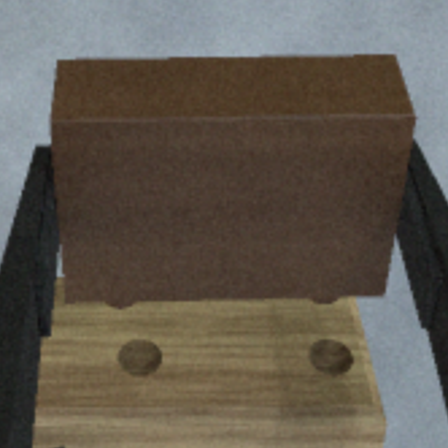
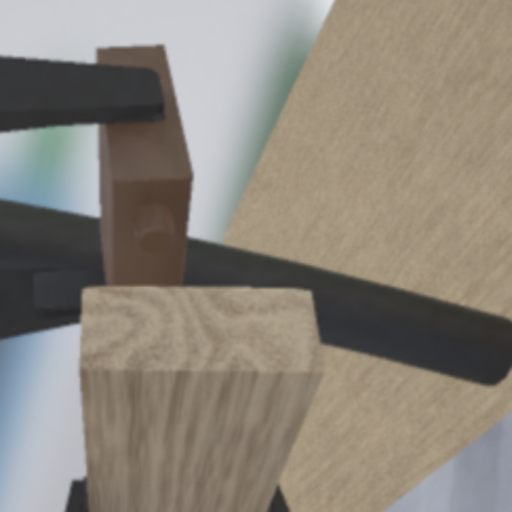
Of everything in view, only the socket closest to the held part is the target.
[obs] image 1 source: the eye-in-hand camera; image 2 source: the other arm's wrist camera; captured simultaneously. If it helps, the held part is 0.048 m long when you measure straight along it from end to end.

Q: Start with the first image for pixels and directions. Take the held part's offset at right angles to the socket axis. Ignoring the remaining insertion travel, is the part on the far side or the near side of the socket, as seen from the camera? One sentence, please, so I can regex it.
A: It is on the near side.
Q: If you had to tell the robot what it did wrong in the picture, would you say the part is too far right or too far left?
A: I'd say it's too far left.
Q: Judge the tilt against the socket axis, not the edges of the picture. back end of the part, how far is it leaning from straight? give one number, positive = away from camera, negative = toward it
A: -6°
